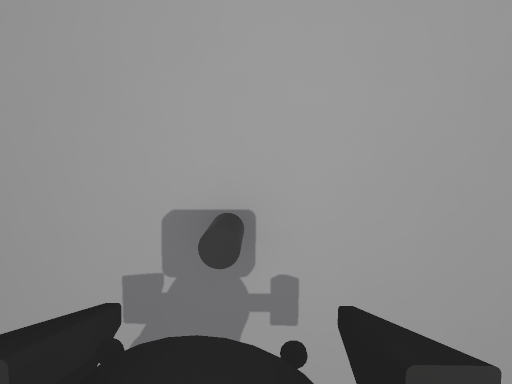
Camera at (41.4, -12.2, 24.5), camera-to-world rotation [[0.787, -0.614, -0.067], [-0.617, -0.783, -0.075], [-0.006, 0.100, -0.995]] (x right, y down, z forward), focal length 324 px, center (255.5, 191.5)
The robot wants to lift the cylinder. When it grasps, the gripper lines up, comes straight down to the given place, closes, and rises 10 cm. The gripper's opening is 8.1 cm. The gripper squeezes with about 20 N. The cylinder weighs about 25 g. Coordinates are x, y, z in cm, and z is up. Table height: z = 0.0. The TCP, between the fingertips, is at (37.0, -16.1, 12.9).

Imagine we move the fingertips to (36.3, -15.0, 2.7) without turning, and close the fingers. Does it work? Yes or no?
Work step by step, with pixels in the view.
Open fingertips: (165, 236) and (283, 237)
Their height above the table: 2.7 cm
Way in: clear.
The fingers overlap it by 2.8 cm from their tips.
Width at the pads: 2.5 cm
Once gripped, the pads press on it head-on.
Weight: about 25 g
Center of mass: (223, 237), 0.0 cm horizontally from the middle of where it's gripped
The pads can hold that.
Answer: Yes
